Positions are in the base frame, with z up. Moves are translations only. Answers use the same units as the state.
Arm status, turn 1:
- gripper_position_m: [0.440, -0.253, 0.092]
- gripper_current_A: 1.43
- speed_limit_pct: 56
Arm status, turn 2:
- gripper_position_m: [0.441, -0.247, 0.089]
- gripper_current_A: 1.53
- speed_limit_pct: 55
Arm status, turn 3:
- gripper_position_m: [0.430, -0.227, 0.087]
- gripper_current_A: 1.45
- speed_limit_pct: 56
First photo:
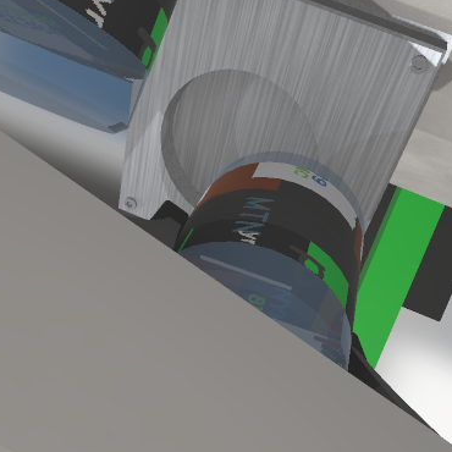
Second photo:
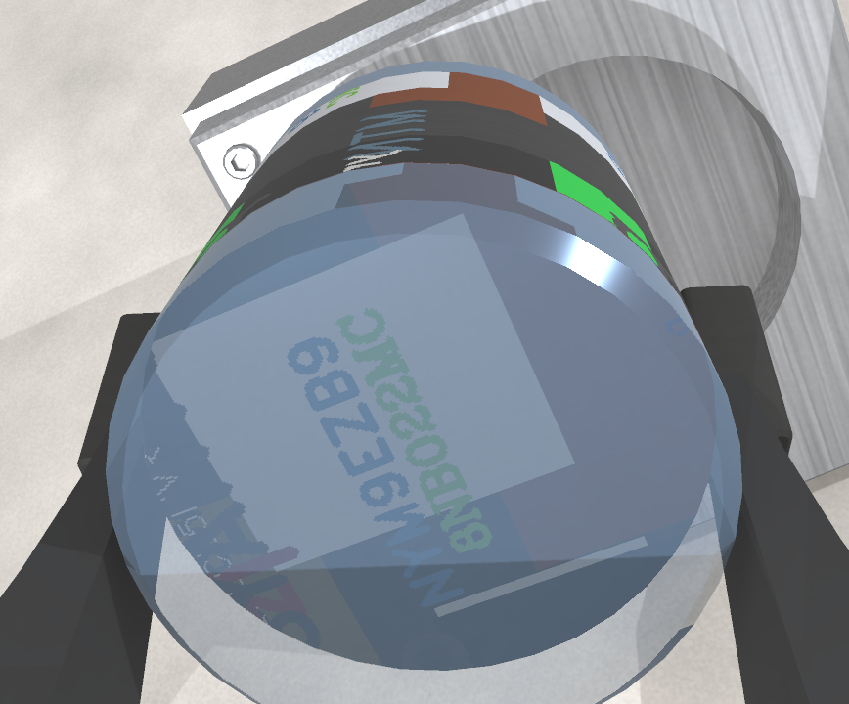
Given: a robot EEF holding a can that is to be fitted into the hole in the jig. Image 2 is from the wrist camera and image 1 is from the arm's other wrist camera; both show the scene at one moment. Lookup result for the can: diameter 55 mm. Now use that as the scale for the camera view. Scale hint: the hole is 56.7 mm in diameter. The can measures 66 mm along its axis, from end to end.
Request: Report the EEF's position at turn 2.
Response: [0.441, -0.247, 0.089]
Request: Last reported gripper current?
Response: 1.45 A
